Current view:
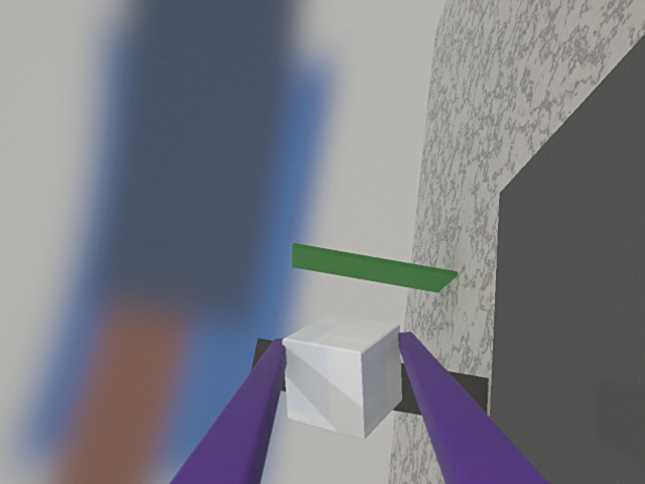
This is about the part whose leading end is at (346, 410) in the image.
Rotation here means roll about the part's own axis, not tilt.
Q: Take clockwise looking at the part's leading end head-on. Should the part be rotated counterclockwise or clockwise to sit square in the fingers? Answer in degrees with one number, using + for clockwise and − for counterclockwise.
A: 31

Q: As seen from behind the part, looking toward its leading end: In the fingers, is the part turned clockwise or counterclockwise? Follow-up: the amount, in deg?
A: 31° clockwise
